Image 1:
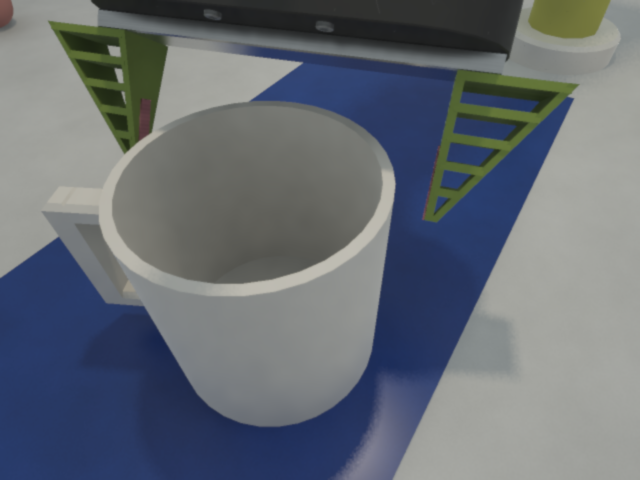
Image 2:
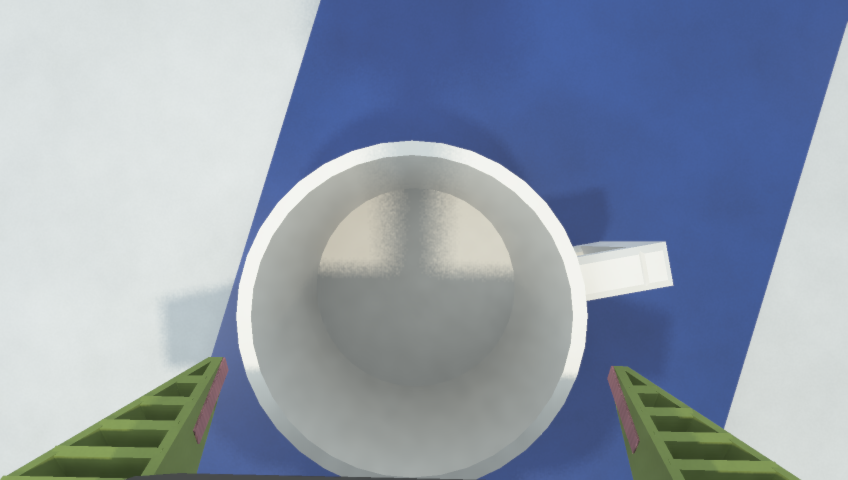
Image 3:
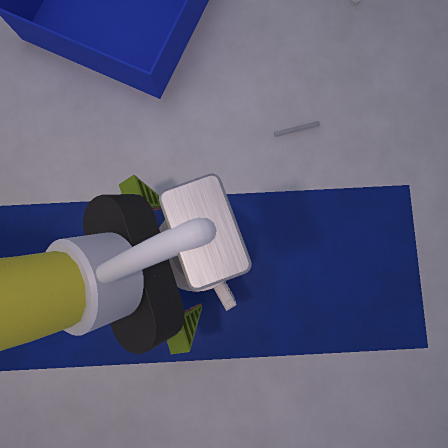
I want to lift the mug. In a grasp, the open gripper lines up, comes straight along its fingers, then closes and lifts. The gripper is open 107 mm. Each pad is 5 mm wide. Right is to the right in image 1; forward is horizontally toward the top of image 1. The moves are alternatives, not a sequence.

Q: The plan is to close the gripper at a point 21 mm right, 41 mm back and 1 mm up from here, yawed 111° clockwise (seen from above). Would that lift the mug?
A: No.

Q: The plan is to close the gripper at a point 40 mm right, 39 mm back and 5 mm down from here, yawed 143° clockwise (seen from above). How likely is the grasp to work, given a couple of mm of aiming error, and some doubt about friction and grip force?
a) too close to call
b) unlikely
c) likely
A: b

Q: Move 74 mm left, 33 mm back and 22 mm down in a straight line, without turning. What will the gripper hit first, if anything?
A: The mug

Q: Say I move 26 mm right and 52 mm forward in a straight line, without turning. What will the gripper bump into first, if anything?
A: Nothing

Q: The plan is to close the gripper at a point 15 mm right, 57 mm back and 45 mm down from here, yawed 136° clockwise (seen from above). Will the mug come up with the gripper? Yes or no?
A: No

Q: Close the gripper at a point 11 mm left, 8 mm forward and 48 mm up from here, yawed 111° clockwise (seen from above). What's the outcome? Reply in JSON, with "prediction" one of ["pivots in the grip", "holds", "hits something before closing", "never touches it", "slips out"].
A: {"prediction": "never touches it"}
